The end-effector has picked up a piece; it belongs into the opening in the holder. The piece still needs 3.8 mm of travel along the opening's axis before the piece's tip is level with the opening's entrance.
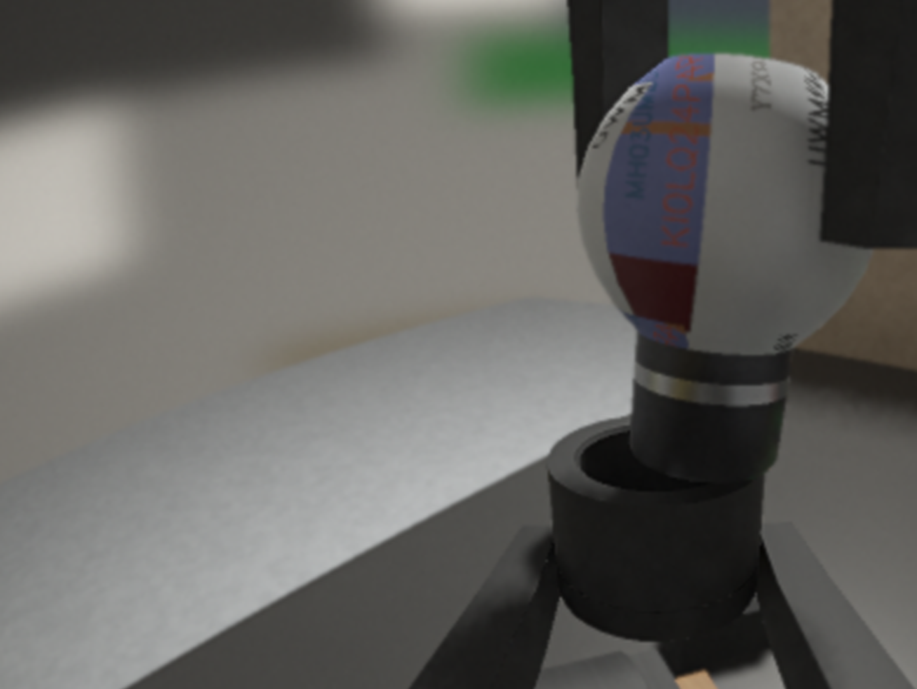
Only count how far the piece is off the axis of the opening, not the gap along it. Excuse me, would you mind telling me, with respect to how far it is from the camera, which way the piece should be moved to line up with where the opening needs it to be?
Farther from the camera
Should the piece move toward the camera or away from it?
away
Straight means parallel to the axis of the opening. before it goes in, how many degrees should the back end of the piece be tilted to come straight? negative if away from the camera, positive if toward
+2°
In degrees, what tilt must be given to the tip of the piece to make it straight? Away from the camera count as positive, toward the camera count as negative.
+2°
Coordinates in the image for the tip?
(702, 452)
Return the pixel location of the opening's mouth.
(656, 453)
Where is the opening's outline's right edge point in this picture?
(733, 454)
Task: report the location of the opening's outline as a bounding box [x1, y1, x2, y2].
[578, 424, 734, 489]
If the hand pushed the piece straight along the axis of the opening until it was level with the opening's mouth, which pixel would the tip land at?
(702, 476)
